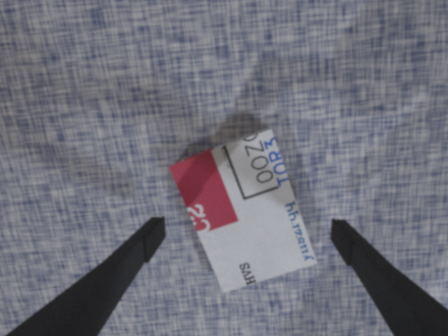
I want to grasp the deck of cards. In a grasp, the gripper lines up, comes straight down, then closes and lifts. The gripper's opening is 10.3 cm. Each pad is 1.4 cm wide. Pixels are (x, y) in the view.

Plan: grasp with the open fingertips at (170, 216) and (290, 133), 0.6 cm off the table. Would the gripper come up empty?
No.
